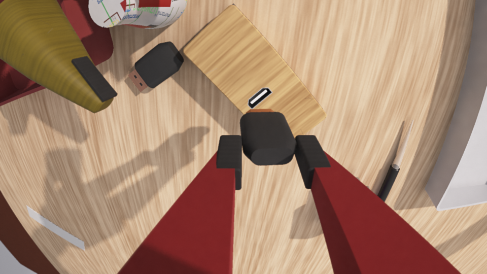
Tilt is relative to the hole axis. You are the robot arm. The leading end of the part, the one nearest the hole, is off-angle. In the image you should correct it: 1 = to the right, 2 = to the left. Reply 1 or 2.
1
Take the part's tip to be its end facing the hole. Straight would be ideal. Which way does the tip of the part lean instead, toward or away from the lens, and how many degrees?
Toward the lens, 4°
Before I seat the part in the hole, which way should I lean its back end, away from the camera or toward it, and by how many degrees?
Toward the camera, by 4 degrees.
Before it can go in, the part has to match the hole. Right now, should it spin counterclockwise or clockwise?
counterclockwise
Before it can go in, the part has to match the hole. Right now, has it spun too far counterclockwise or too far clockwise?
clockwise
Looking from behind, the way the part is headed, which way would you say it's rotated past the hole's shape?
Clockwise.
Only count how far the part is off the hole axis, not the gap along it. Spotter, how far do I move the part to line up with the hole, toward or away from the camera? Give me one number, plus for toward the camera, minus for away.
+0.9 mm
